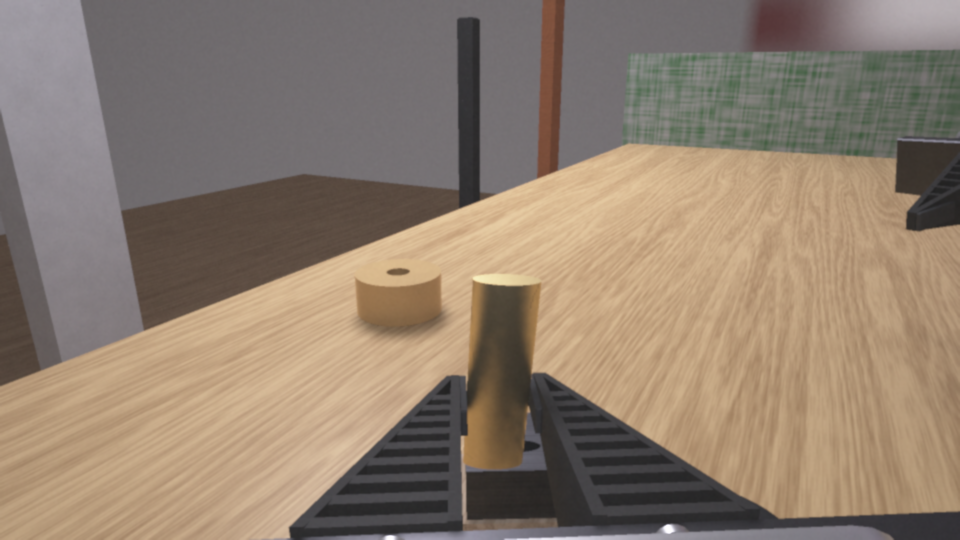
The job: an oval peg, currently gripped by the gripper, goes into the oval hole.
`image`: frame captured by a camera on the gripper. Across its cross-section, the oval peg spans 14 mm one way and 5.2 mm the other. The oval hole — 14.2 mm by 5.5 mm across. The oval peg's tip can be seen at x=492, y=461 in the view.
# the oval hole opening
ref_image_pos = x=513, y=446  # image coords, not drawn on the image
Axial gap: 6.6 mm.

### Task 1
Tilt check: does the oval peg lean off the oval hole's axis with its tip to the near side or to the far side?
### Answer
far side
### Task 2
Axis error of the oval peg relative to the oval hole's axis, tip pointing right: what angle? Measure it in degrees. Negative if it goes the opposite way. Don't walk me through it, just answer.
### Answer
-3
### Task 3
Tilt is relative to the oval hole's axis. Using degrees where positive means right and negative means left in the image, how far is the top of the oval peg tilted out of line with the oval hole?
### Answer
3°
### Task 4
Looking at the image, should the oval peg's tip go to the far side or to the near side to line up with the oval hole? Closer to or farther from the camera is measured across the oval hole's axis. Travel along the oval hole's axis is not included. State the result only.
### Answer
far side
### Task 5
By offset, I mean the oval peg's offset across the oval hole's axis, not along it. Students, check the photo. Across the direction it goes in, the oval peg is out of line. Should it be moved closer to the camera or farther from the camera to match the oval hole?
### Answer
Farther
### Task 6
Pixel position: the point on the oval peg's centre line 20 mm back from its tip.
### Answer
x=498, y=391
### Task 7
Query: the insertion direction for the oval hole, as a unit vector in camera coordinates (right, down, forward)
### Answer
[0.00, 0.95, 0.32]
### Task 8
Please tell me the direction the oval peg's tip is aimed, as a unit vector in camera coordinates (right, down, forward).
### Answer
[-0.05, 0.91, 0.42]
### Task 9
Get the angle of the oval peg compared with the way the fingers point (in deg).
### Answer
82 degrees
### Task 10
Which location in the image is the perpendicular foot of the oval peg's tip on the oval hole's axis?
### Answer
x=514, y=424
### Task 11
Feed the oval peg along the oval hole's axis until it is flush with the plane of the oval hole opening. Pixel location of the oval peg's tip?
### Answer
x=492, y=485
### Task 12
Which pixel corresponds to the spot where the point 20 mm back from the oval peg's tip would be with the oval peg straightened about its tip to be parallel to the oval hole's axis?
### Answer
x=493, y=385
